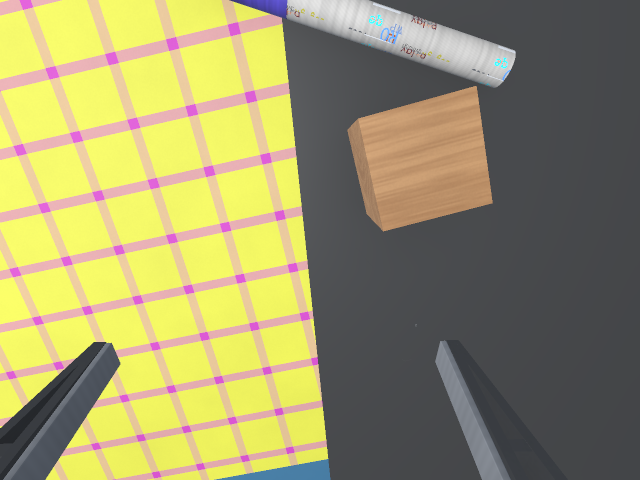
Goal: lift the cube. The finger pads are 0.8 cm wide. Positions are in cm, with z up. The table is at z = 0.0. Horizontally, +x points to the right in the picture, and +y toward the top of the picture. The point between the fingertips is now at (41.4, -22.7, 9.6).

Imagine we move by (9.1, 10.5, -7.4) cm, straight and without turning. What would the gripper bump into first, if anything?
Nothing
